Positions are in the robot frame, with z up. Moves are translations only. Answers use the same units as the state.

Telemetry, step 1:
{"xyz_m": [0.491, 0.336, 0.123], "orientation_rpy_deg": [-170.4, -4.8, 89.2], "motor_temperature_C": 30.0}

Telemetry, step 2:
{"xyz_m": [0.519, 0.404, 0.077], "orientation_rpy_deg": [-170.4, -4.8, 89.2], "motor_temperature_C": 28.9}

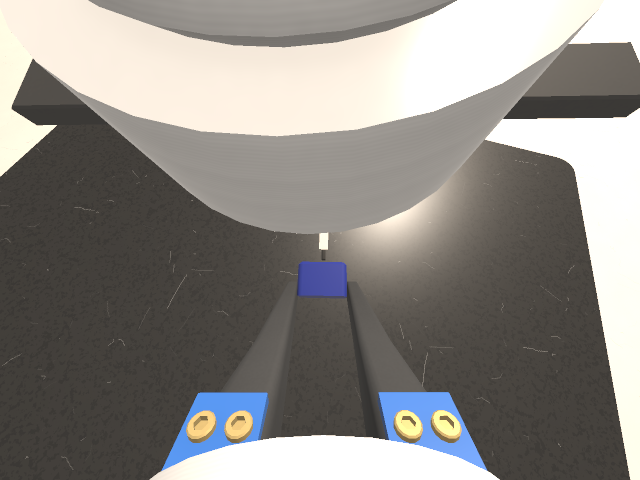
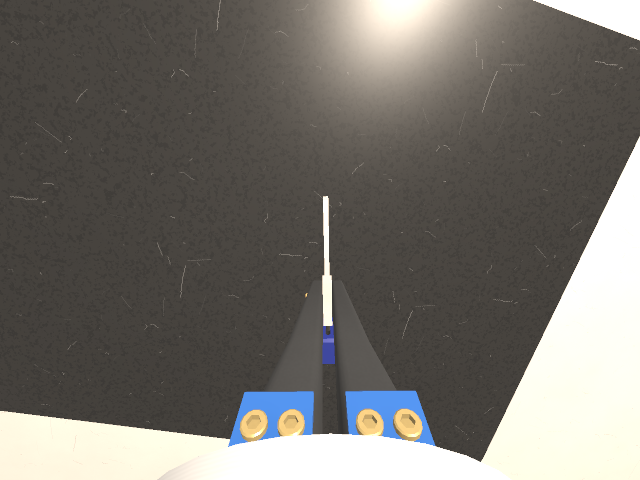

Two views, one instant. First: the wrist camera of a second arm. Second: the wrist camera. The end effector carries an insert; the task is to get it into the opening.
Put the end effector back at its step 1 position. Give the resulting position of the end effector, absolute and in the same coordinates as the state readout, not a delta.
[0.491, 0.336, 0.123]
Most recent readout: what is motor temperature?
28.9 C
